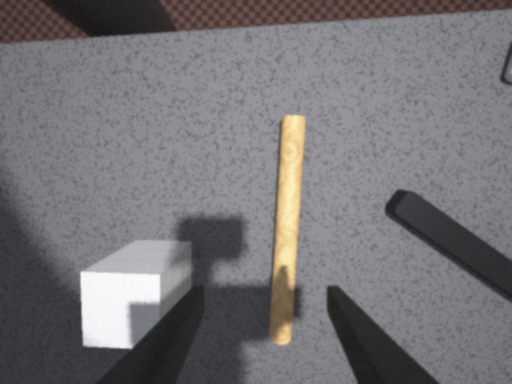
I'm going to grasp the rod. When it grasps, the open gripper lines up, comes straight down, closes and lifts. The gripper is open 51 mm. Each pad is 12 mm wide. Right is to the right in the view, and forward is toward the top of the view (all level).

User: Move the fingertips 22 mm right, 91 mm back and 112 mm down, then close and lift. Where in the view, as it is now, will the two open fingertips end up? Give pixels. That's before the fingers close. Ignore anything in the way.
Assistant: [260, 337] and [319, 337]

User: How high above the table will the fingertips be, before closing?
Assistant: 9 mm

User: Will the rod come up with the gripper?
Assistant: Yes.

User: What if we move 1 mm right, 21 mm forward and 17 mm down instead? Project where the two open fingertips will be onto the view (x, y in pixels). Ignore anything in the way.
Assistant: [213, 238] and [321, 237]

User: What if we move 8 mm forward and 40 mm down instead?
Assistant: [219, 250] and [310, 249]

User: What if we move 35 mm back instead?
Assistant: [206, 374] and [324, 375]

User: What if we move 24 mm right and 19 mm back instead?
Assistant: [261, 340] and [382, 341]

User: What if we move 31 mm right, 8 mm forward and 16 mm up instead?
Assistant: [280, 300] and [426, 300]

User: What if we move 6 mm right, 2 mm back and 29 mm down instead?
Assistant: [228, 274] and [326, 274]

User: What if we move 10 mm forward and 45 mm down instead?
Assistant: [221, 243] and [309, 243]
